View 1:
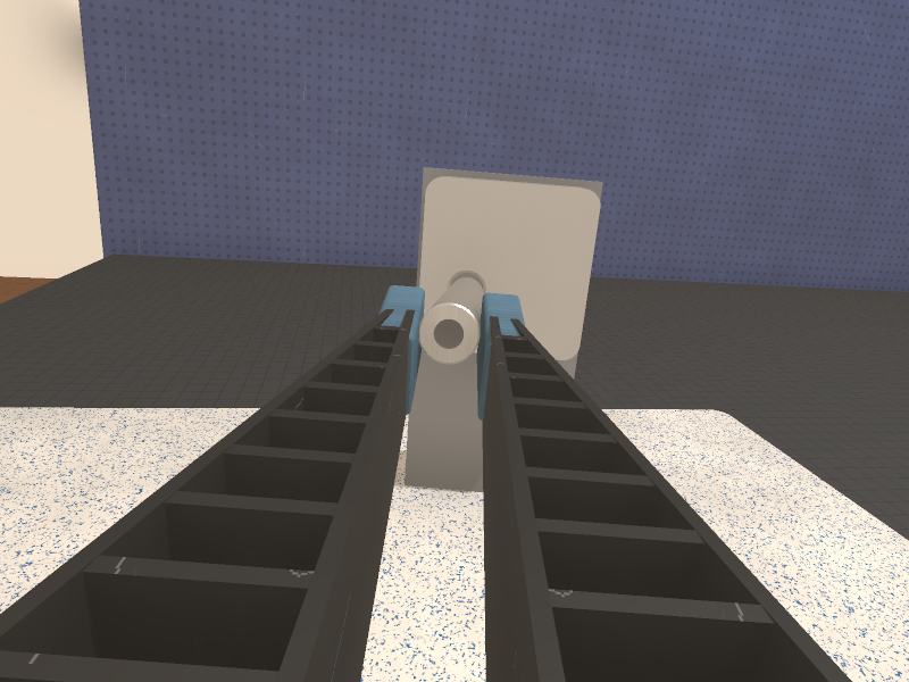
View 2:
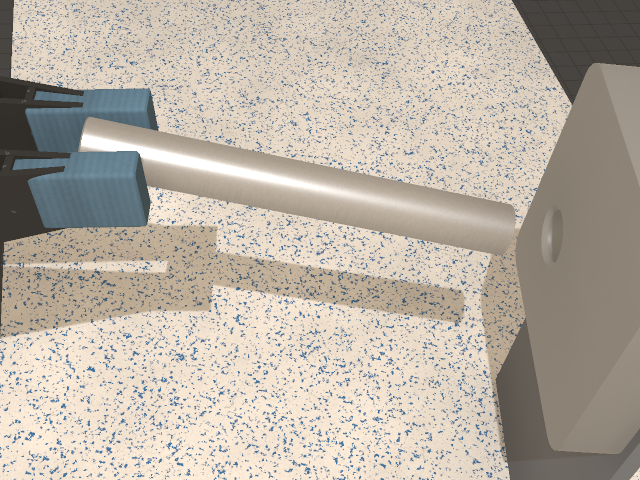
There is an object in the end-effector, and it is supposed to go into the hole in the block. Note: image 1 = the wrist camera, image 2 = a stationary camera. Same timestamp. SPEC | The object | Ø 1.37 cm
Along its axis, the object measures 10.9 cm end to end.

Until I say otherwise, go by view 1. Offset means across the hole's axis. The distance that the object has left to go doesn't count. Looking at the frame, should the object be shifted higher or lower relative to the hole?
Lower

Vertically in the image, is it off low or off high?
High

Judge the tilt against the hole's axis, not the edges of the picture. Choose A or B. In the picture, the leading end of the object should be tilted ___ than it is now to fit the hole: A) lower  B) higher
B
